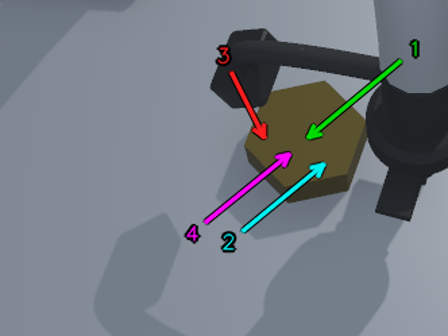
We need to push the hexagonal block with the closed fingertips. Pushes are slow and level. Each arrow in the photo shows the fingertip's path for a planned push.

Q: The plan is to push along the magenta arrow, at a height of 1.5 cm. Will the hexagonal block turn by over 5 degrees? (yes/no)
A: no
